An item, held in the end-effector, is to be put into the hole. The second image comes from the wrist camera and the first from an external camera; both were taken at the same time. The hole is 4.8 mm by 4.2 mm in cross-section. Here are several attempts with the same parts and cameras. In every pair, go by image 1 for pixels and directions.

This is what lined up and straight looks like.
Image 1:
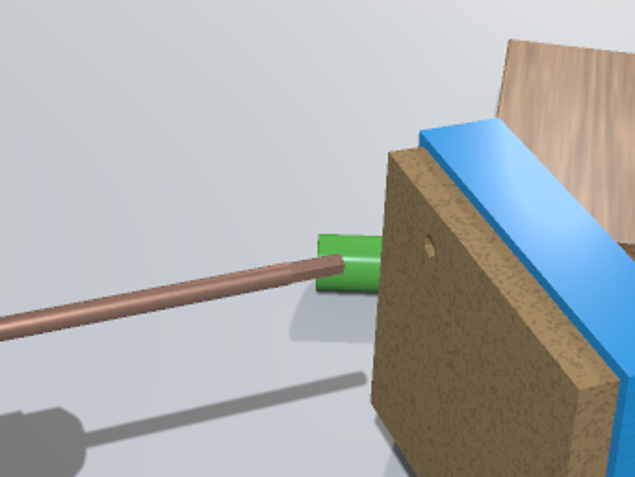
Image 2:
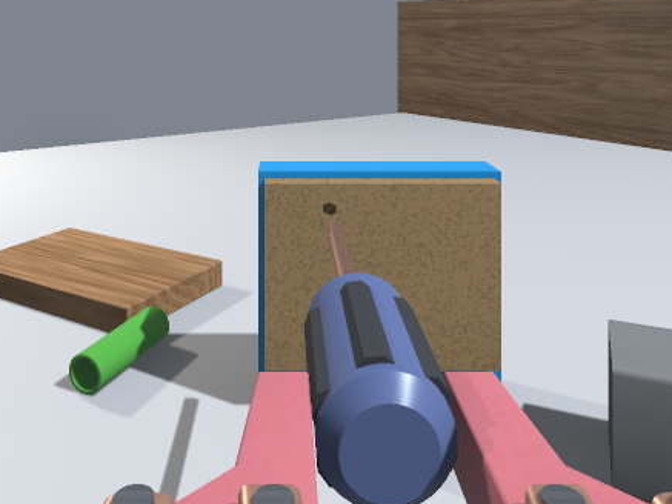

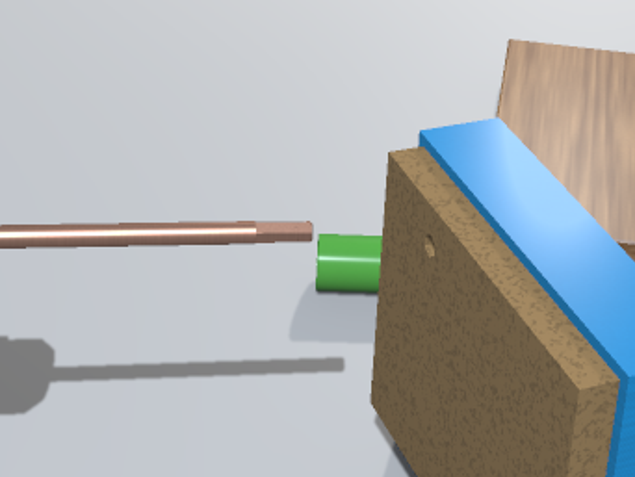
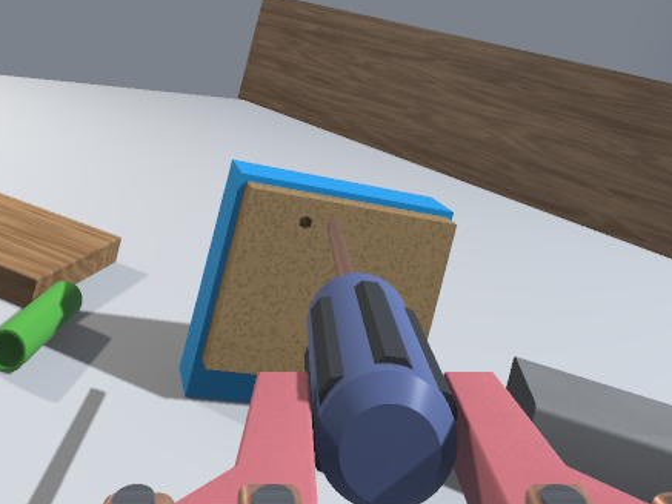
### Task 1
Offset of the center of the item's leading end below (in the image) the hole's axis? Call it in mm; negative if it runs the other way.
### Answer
-6
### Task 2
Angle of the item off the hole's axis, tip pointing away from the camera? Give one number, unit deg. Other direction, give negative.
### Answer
-12
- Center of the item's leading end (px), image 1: [312, 231]
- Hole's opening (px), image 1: [429, 246]

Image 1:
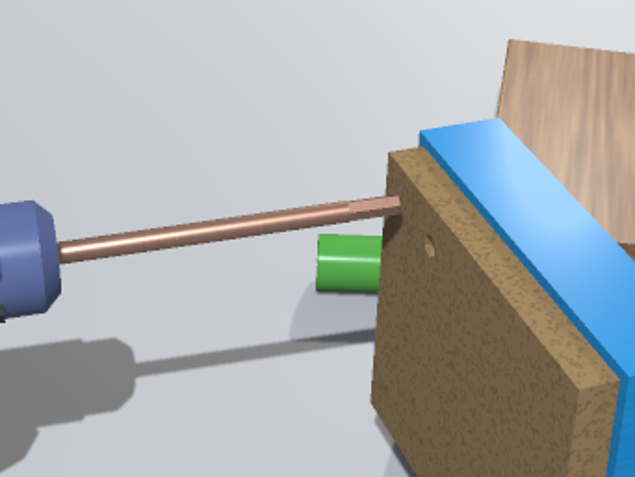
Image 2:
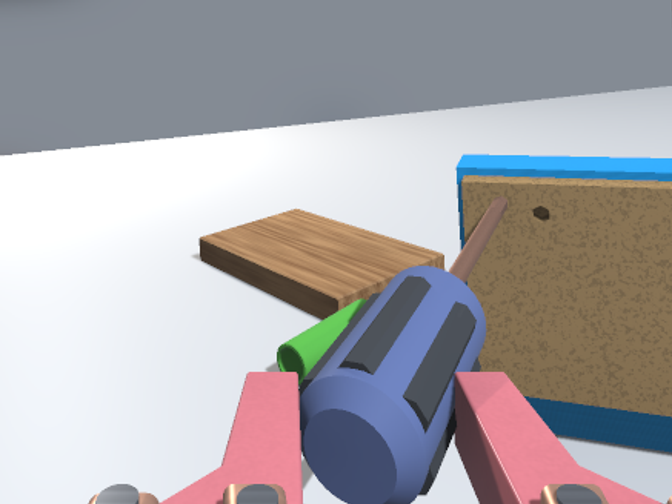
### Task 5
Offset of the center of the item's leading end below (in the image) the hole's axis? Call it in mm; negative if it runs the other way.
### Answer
-9
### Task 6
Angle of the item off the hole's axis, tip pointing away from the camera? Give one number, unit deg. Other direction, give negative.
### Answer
-8
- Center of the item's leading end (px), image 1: [399, 204]
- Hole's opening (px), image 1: [429, 246]

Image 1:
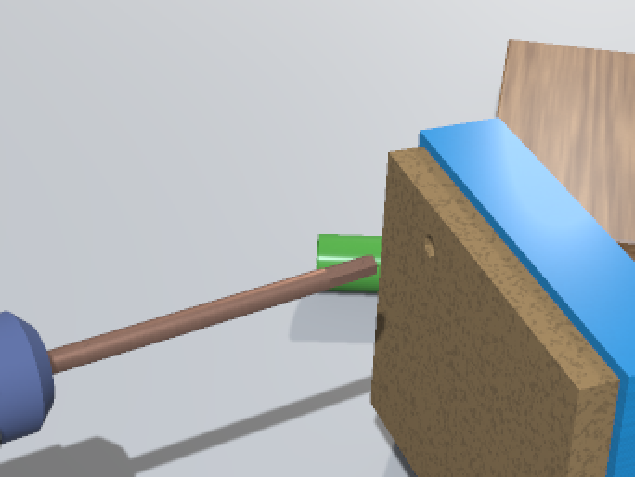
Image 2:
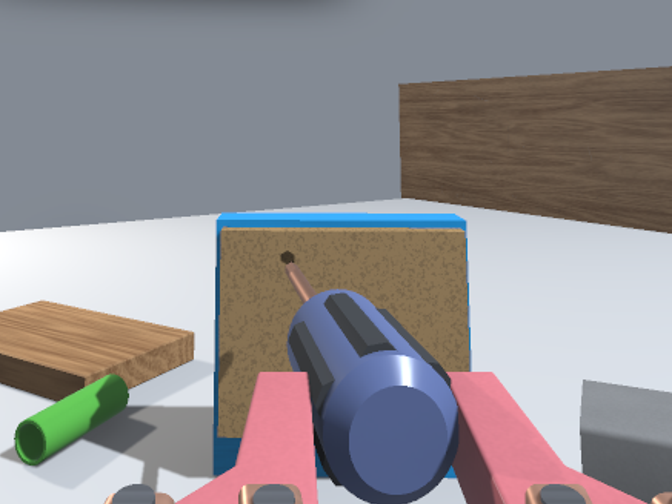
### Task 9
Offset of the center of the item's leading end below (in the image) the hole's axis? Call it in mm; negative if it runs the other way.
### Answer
1
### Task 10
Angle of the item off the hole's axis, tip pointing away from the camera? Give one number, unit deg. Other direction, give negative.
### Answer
7
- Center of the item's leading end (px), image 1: [372, 264]
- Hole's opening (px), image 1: [429, 246]
